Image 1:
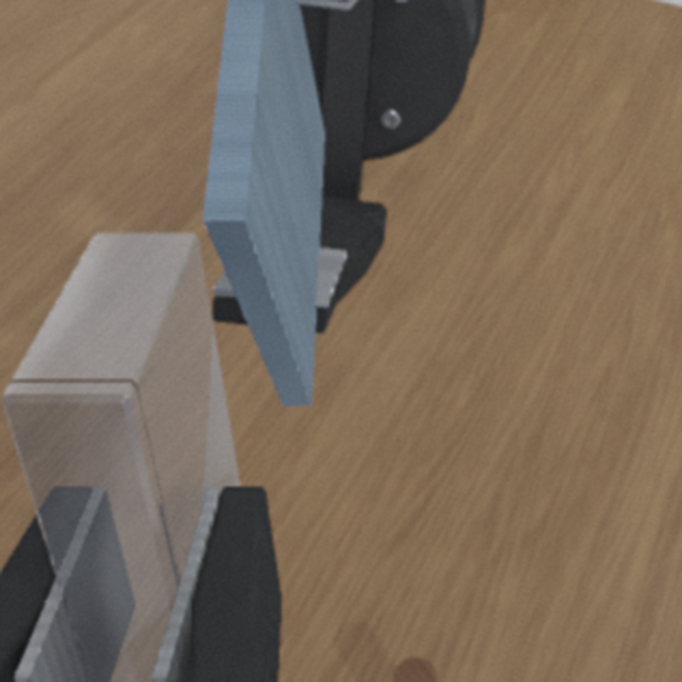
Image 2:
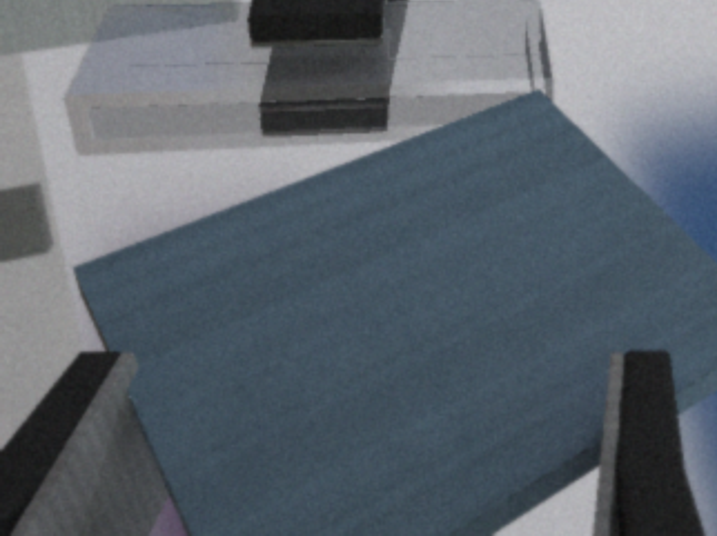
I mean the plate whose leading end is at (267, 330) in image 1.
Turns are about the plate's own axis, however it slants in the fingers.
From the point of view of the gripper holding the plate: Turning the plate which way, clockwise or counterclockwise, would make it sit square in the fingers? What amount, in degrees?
counterclockwise, 9.2°
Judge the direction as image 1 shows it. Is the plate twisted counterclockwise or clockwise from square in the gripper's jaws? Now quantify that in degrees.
counterclockwise, 9.2°
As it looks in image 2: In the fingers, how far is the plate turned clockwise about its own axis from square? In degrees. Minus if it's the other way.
9.2
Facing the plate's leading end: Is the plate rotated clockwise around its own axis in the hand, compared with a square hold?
no
